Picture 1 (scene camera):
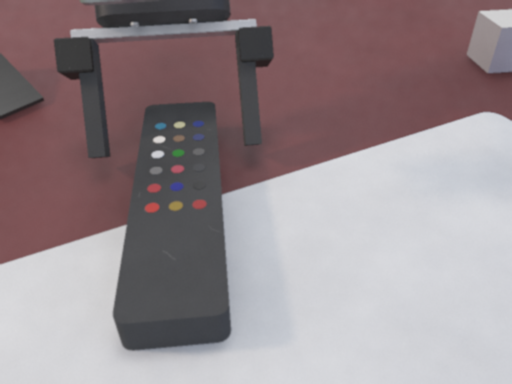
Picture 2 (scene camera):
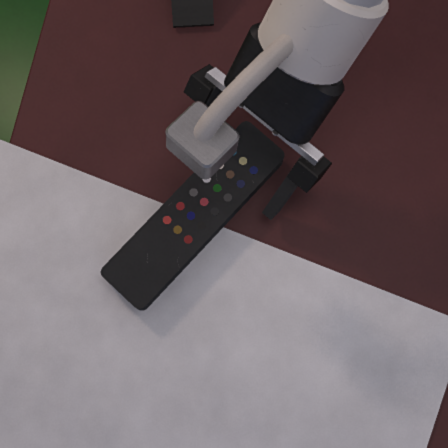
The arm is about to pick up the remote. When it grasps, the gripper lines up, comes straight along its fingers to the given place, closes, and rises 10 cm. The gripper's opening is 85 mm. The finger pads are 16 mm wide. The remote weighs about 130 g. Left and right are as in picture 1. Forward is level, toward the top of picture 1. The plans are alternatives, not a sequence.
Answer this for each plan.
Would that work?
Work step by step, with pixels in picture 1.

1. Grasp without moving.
Open fingertips: [108, 156] and [245, 145]
Their height above the table: 10 mm
Way in: clear.
The fingers overlap it by 17 mm from their tips.
Width at the pads: 47 mm
Once gripped, the pads press on it head-on.
Weight: about 130 g
Center of mass: [179, 195]
The pads can hold that.
Answer: Yes

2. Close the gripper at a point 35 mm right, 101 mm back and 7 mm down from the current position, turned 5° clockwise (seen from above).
Open fingertips: [134, 287] and [316, 280]
Their height above the table: 3 mm
Way in: a finger hits the remote at [133, 234].
Answer: No

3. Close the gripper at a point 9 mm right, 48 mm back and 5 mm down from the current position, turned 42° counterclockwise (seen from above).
Open fingertips: [120, 250] and [235, 172]
Their height above the table: 5 mm
Way in: a finger hits the remote at [211, 141].
Answer: No

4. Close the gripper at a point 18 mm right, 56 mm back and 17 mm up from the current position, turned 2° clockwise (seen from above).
Open fingertips: [109, 191] and [276, 180]
Their height above the table: 27 mm
Way in: clear.
Between the pads: nothing. They close 4 mm short of it.
Answer: No

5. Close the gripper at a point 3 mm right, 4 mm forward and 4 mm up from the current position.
Open fingertips: [113, 147] and [249, 136]
Their height above the table: 14 mm
Way in: clear.
The fingers overlap it by 11 mm from their tips.
Width at the pads: 47 mm
Once gripped, the pads press on it head-on.
Weight: about 130 g
Center of mass: [179, 195]
The pads can hold that.
Answer: Yes

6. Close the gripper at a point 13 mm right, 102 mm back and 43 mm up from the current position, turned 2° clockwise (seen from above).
Open fingertips: [57, 211] and [270, 196]
Their height above the table: 54 mm
Way in: clear.
Between the pads: nothing. They close 37 mm short of it.
Answer: No
